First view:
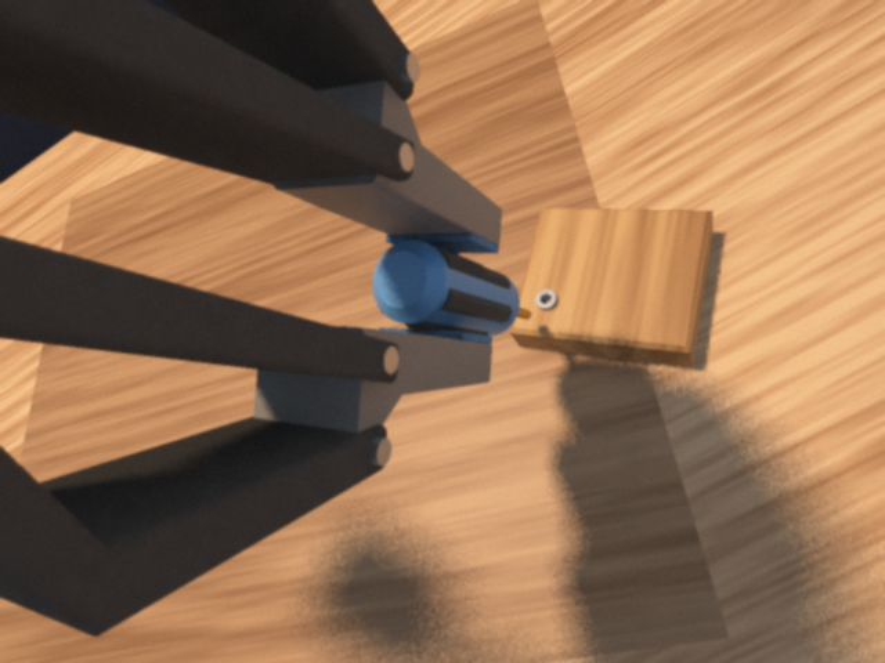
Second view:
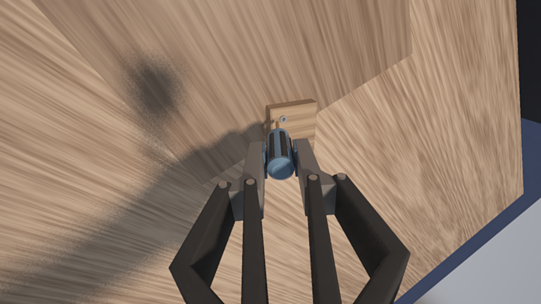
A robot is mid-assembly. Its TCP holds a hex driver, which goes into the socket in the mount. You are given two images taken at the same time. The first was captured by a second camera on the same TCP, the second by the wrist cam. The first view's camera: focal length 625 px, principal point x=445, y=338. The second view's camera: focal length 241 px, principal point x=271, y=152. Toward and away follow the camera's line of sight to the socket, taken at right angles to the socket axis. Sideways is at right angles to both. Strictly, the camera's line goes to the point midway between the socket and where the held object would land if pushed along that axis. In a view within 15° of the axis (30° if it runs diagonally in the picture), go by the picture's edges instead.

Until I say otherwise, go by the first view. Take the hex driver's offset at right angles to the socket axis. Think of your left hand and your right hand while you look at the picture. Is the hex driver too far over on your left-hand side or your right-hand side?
It's too far over on the left-hand side.
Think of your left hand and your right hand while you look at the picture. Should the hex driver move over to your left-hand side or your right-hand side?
It should move over to the right-hand side.
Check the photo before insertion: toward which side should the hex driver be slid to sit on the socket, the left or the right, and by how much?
The right, 8.0 mm
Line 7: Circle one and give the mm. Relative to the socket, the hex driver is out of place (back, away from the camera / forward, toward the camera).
Forward, toward the camera, 6.4 mm
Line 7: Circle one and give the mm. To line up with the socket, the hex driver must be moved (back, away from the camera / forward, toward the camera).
Back, away from the camera, 6.4 mm
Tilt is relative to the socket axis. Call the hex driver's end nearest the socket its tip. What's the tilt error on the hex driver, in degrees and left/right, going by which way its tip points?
13° right
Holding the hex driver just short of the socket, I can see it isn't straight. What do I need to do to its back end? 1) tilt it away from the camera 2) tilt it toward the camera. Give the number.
1
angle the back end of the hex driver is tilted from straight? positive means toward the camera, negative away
+15°
